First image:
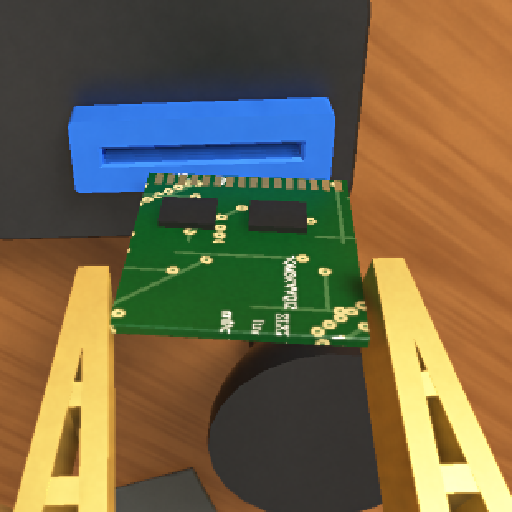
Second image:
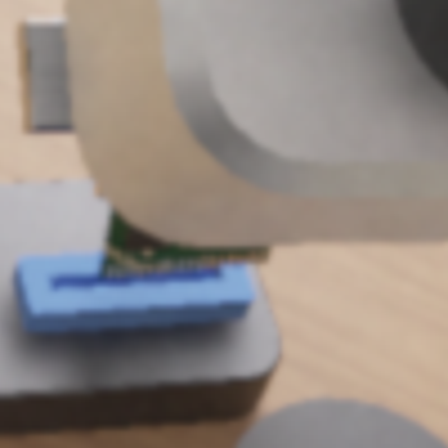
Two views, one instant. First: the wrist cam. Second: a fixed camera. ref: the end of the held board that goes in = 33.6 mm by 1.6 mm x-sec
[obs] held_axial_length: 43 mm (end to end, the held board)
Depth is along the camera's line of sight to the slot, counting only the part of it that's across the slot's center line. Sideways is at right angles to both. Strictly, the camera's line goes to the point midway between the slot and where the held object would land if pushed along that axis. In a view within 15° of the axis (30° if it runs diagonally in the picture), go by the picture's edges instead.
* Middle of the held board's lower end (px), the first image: (246, 180)
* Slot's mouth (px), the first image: (201, 154)
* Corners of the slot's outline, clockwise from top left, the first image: (102, 150), (301, 144), (300, 158), (103, 164)
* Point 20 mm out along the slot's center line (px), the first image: (204, 211)
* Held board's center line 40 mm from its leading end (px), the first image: (237, 323)
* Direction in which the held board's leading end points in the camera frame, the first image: [0.11, -0.59, 0.80]
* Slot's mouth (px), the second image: (136, 277)
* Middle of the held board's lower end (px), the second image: (182, 268)
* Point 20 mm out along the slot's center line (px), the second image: (158, 218)
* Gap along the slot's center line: 6 mm
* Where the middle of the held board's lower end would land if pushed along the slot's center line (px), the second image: (176, 284)
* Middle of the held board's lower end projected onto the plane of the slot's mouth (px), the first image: (244, 165)
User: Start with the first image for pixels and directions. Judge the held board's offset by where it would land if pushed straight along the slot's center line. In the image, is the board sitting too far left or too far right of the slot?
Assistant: Right
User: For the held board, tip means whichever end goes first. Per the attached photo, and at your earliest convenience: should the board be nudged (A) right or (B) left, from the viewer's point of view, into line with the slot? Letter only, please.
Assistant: B
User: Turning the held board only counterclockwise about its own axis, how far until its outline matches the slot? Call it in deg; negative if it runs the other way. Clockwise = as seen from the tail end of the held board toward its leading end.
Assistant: 1
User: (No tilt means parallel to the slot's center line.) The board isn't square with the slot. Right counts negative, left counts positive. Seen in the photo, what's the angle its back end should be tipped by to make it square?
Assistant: -6°
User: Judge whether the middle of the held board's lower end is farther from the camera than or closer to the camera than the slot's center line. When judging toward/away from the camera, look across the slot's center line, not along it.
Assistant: Farther
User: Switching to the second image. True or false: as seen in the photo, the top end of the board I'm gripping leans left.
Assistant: True
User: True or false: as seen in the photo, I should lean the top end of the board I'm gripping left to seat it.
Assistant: False
